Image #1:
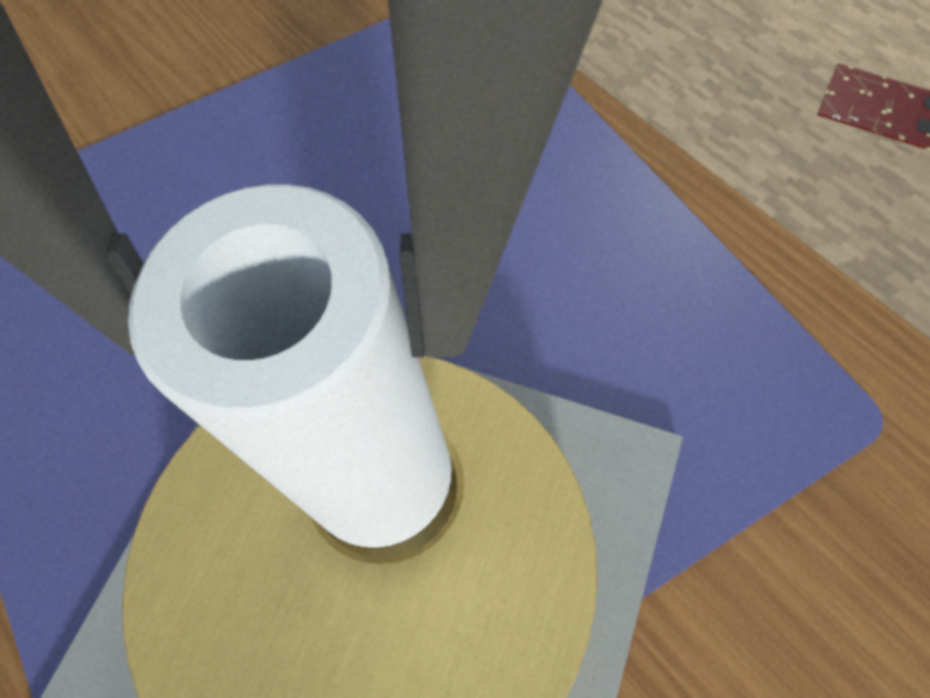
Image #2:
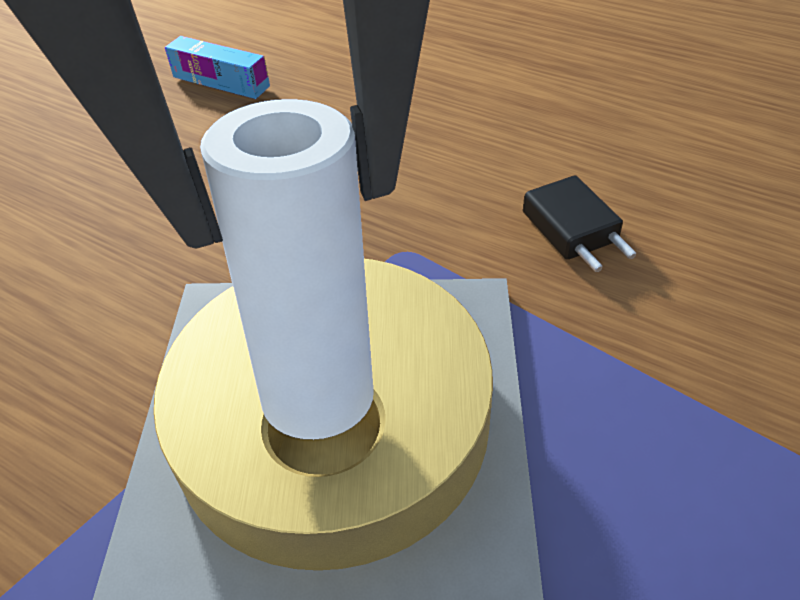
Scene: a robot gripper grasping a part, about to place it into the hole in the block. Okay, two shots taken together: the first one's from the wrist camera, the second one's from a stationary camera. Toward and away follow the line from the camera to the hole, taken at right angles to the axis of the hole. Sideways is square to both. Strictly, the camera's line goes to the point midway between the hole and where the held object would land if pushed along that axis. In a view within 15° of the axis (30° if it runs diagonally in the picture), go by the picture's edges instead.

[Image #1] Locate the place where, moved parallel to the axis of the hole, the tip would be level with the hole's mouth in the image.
(384, 489)
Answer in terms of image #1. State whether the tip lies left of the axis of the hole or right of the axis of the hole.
left
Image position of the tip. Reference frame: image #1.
(377, 471)
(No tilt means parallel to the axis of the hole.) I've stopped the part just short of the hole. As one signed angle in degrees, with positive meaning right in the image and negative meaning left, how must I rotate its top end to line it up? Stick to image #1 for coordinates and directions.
4.0°
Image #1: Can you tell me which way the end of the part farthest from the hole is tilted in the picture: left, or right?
Left
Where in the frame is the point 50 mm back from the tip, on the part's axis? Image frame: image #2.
(300, 281)
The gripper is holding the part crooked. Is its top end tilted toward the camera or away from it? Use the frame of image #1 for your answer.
toward
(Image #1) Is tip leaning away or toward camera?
away
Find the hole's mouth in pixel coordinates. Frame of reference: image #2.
(323, 420)
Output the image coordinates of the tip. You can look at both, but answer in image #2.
(317, 393)
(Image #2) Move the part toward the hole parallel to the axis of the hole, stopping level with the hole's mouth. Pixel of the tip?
(322, 417)
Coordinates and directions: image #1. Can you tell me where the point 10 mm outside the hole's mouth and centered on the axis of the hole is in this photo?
(380, 471)
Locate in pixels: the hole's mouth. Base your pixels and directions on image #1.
(385, 483)
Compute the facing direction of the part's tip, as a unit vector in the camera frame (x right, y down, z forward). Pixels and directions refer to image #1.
[0.07, 0.41, 0.91]
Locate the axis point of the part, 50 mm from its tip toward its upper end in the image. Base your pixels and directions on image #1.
(333, 405)
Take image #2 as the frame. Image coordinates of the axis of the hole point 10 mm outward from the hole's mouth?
(319, 404)
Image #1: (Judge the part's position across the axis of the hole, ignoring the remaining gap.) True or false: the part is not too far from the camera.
True
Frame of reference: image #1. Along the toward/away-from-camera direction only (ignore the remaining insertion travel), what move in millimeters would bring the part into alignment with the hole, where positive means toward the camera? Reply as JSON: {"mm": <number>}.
{"mm": -1.5}
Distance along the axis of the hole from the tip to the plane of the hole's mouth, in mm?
14.3 mm
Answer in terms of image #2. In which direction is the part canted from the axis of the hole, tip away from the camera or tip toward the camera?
toward
